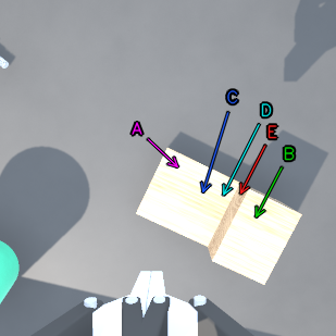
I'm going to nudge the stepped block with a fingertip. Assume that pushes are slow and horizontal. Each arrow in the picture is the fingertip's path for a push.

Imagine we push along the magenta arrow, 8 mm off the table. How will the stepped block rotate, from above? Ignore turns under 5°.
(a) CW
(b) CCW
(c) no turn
c
